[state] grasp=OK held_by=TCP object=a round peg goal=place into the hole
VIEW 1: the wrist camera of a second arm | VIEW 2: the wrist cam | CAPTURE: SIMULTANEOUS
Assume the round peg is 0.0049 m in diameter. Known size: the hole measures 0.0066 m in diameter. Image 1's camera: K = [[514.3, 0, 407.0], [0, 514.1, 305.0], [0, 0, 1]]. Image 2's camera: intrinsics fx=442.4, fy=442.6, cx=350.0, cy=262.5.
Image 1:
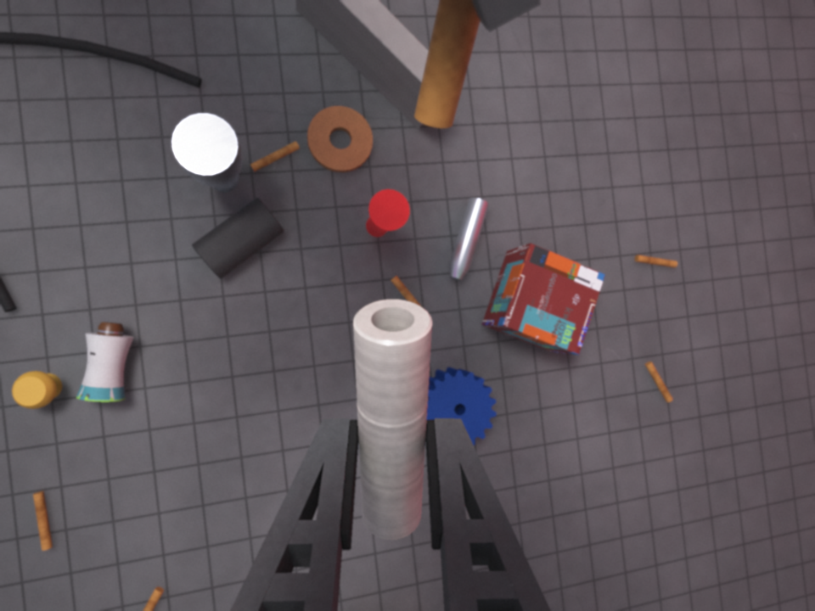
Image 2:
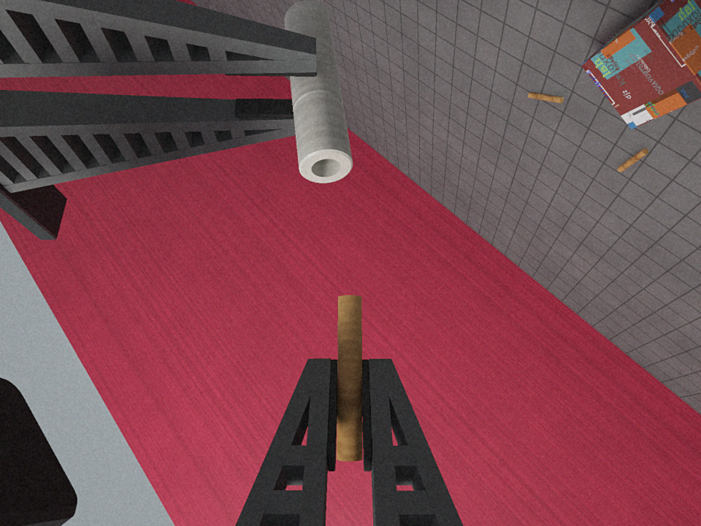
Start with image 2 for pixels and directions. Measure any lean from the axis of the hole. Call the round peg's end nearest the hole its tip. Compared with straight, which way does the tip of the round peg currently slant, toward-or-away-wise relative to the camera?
Toward the camera
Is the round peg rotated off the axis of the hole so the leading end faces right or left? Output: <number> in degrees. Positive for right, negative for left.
8
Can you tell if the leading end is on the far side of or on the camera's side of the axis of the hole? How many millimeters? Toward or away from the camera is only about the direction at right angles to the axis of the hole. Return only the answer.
5.1 mm to the far side
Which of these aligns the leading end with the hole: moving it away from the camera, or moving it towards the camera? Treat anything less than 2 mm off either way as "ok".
towards
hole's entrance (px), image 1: x=392, y=319
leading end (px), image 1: x=433, y=119
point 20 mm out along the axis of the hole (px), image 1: x=393, y=192
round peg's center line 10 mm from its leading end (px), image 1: x=454, y=32
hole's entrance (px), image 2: x=326, y=168
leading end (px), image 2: x=350, y=297
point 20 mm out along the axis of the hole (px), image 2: x=336, y=248
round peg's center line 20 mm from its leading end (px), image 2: x=349, y=398
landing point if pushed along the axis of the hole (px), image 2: x=333, y=180
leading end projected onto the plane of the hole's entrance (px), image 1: x=424, y=312
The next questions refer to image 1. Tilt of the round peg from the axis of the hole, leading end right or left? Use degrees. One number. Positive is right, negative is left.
-11
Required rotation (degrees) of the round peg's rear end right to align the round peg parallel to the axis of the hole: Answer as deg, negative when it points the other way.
-11
